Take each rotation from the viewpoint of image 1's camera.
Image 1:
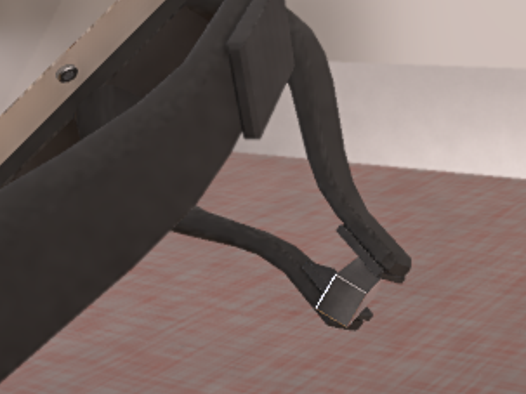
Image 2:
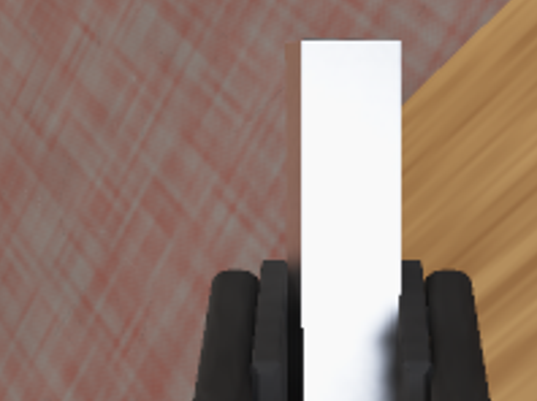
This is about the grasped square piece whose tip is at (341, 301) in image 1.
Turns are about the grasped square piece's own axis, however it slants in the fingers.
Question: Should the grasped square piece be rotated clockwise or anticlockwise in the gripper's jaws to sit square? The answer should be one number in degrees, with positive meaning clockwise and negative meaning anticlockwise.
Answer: 12
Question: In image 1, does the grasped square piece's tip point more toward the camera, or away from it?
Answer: Toward
